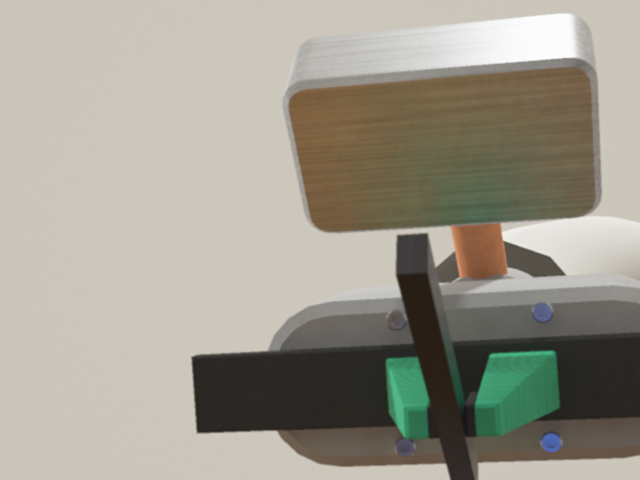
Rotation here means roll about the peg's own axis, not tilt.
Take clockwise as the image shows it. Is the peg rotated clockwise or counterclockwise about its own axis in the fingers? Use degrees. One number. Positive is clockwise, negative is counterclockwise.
0
